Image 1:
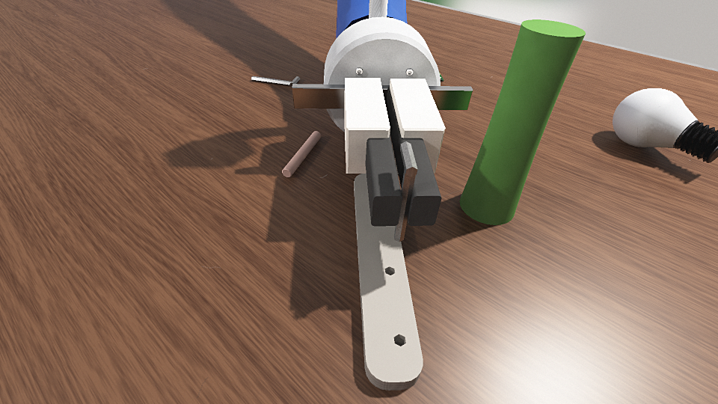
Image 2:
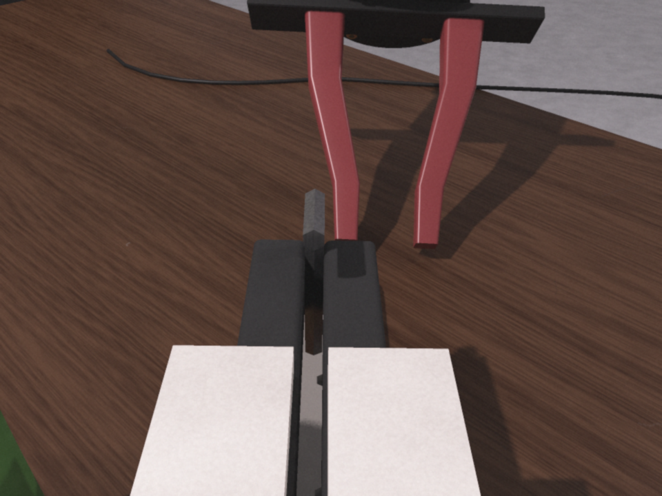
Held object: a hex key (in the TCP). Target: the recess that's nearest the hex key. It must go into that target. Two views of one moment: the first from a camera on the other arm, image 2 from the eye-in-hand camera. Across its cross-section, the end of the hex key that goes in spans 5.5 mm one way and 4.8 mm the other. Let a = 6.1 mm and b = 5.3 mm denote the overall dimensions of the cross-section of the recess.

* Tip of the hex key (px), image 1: [398, 238]

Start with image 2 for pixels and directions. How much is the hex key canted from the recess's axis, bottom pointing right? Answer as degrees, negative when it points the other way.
-1

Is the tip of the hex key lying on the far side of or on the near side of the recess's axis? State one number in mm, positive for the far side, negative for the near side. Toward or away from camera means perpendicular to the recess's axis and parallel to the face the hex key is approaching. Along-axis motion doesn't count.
-6.3

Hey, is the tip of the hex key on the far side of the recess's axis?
No
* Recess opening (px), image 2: [325, 380]
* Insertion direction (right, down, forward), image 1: [-0.05, 0.76, 0.65]
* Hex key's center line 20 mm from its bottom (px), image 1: [403, 211]
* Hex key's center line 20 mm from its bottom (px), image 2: [314, 292]
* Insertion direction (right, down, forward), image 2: [-0.01, 0.81, 0.58]
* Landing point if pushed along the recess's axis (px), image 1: [394, 261]

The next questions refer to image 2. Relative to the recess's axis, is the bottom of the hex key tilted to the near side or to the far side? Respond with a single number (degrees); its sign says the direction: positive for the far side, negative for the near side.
-3

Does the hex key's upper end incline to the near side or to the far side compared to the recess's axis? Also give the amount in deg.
3 degrees to the far side
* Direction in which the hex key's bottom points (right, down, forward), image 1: [-0.04, 0.73, 0.68]
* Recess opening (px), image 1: [390, 270]

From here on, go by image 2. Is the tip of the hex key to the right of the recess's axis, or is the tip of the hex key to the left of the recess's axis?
Left

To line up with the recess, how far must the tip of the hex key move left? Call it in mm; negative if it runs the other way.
-3.4
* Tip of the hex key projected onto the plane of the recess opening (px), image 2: [314, 395]
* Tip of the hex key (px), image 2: [313, 349]
